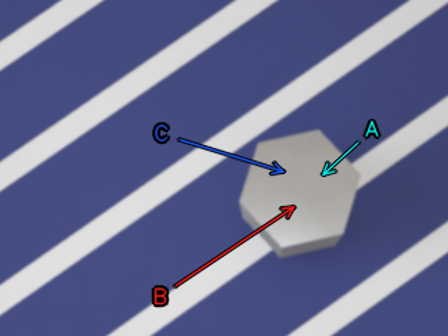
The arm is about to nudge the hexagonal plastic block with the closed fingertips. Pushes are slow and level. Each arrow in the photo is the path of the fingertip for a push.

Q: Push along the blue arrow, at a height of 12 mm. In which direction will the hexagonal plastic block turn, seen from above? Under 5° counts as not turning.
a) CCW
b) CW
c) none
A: b
